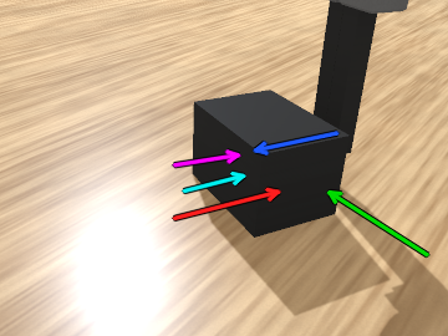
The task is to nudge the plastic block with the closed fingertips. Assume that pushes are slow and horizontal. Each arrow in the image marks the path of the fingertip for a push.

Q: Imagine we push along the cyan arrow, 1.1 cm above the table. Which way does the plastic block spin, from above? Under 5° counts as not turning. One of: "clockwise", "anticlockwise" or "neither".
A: neither
